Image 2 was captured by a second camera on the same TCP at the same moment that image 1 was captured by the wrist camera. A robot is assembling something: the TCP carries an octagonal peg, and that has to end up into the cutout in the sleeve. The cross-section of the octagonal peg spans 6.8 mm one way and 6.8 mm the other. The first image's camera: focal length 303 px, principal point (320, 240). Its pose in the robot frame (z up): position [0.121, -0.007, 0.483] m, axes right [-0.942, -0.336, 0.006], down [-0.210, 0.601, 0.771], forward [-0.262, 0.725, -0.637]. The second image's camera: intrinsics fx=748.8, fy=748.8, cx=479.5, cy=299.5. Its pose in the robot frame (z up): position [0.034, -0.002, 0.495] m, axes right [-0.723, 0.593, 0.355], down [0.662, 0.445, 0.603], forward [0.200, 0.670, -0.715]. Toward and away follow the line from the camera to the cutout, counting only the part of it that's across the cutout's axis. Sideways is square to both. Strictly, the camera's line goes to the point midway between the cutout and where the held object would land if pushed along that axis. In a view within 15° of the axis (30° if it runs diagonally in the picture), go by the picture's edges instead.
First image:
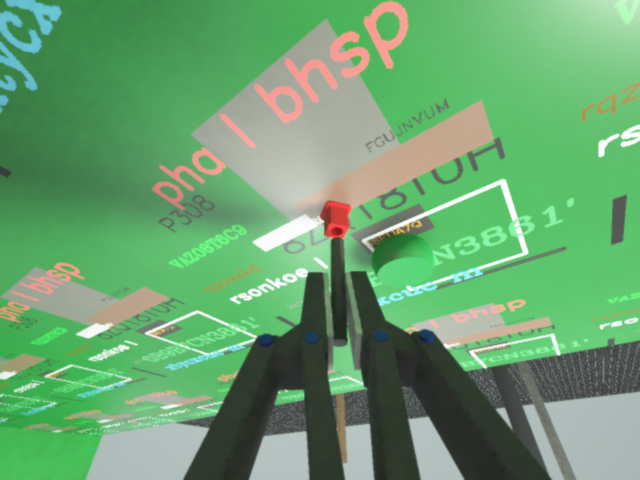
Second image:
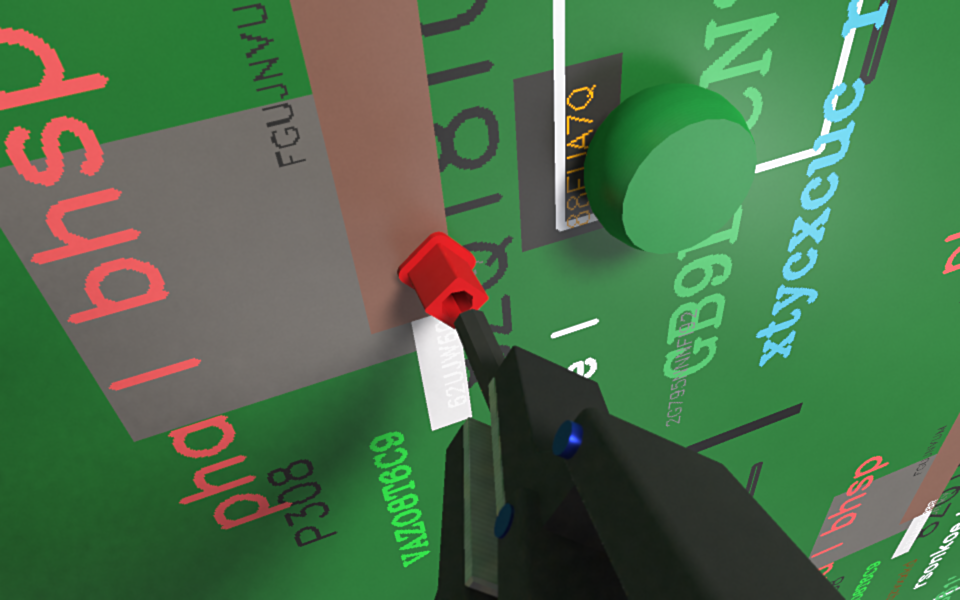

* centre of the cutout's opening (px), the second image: (457, 304)
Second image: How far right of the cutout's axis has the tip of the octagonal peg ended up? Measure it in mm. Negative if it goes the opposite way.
0.5
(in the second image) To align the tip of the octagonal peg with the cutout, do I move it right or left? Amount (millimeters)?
left, 0.5 mm
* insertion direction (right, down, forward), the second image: [-0.35, -0.60, 0.71]
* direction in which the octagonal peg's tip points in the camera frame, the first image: [0.03, -0.73, 0.68]
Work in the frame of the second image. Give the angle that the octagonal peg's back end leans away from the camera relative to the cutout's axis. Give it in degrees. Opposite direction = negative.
-2
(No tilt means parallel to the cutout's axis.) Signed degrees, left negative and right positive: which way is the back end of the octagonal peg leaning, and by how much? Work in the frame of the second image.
-4°
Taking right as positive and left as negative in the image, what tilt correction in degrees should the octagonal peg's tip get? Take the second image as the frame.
-4°
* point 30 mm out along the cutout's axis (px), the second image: (509, 399)
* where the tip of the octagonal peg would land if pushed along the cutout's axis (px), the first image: (336, 232)
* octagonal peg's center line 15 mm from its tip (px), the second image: (491, 369)
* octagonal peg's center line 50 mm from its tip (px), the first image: (338, 331)
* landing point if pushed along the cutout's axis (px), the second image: (460, 304)
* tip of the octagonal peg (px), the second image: (469, 321)
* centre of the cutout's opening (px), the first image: (336, 231)
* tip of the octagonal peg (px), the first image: (337, 241)
